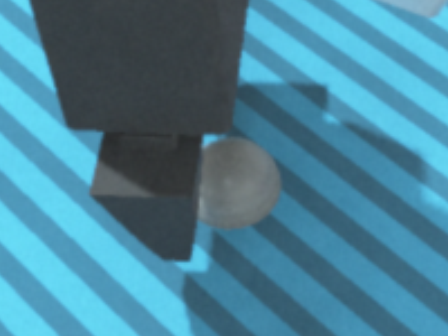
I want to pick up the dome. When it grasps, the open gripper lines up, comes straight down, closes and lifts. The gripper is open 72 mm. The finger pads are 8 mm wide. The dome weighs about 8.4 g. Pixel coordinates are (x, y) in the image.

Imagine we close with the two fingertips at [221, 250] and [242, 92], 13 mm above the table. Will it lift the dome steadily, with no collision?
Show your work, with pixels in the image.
Way in: clear.
The fingers overlap it by 6 mm from their tips.
They meet a corner or a slope.
That's too steep for friction to hold.
Answer: No
